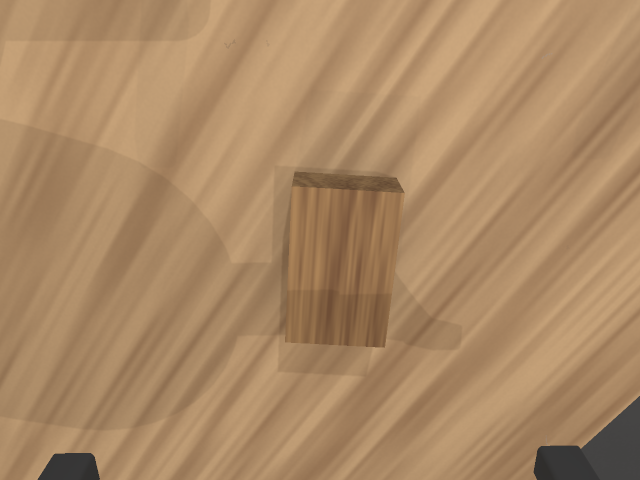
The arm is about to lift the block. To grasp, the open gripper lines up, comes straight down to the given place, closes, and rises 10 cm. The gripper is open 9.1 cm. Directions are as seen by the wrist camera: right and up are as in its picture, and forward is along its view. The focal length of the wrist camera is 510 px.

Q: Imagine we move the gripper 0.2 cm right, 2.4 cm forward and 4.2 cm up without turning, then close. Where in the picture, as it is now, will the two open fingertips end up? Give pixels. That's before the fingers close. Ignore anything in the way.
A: [145, 260] and [502, 253]

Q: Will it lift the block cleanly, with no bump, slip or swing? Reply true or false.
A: true

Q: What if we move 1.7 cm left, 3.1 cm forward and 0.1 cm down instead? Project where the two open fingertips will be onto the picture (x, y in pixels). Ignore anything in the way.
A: [83, 420] and [421, 414]

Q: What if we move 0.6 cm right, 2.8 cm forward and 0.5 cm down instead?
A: [167, 436] and [513, 431]

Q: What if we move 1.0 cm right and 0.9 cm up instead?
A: [144, 423] and [580, 416]
